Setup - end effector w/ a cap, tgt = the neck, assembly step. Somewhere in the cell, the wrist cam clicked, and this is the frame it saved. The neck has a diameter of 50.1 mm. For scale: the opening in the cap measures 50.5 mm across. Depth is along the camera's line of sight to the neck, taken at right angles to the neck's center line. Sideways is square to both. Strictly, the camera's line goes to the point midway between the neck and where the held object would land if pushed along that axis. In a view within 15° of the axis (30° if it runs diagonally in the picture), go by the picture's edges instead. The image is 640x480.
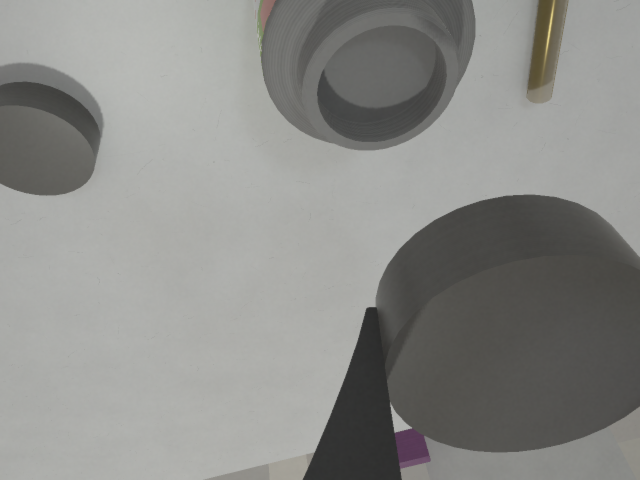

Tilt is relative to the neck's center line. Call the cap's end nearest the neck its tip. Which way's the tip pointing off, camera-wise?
Away from the camera.
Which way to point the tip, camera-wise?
Toward the camera.
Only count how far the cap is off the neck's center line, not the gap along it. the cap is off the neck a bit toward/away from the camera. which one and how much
away, 8.9 mm
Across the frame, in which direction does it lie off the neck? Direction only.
right
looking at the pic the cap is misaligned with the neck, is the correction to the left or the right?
to the left
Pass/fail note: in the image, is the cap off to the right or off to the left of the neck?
Off to the right
